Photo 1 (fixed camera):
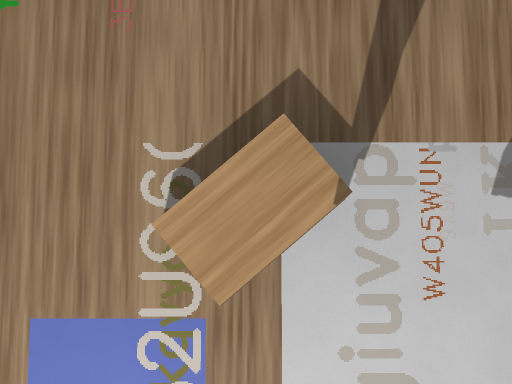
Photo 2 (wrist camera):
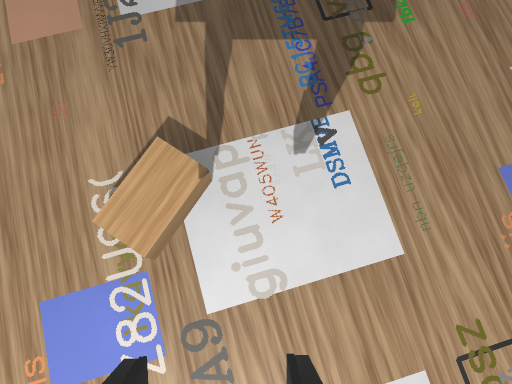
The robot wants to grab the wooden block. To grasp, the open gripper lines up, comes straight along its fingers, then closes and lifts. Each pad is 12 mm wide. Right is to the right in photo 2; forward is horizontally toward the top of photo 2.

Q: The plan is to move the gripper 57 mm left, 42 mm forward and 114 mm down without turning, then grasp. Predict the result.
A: A finger catches its edge, and pushes it aside.
